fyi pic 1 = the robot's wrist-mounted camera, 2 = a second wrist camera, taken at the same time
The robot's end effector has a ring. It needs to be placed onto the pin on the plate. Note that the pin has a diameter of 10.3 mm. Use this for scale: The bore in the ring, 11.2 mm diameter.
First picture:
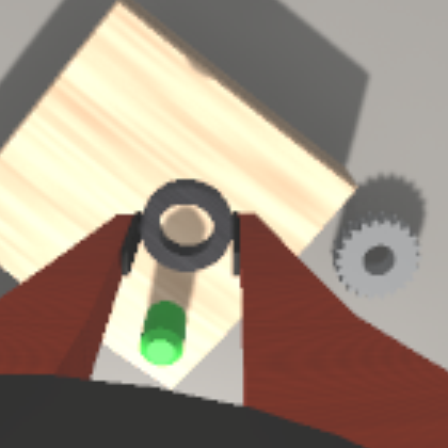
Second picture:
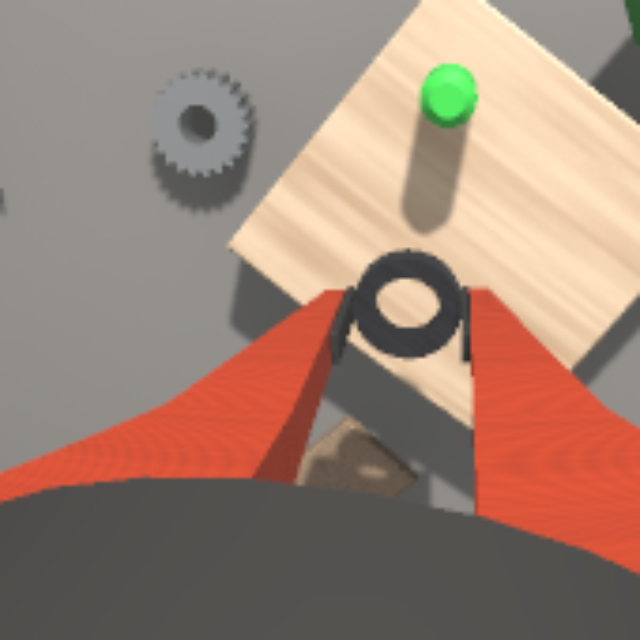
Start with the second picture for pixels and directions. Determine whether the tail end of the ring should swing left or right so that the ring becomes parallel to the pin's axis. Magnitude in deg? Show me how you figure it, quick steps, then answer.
Leading end at (408, 298)
10 mm back along its center line: (405, 318)
If it were straight, that would be at (404, 318)
The difference has a component of 0.7 px right
At about 6.11 px/mm, that's 0.7 / 6.11 = 0.1 mm
Its tail end leans asin(0.1 / 10) = 1° that way, so its leading end points left
Answer: Left, 1°

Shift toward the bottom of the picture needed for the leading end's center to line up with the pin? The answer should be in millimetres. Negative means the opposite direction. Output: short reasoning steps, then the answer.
Leading end at (408, 298), pin at (447, 100)
Gap along the axis ≈ 5.2 mm
Pushed straight on, it lands at (410, 288)
Its miss has a component of 188.9 px toward the bottom of the picture
Scale that way ≈ 5.49 px/mm
Offset = 188.9 / 5.49 = 34.4 mm
Answer: -34.4

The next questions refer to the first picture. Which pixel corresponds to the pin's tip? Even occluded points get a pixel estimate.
(160, 351)

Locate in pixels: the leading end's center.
(187, 220)

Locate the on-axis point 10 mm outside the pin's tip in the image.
(157, 373)

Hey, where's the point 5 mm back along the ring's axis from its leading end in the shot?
(186, 228)

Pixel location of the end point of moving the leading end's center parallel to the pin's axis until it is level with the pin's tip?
(188, 212)
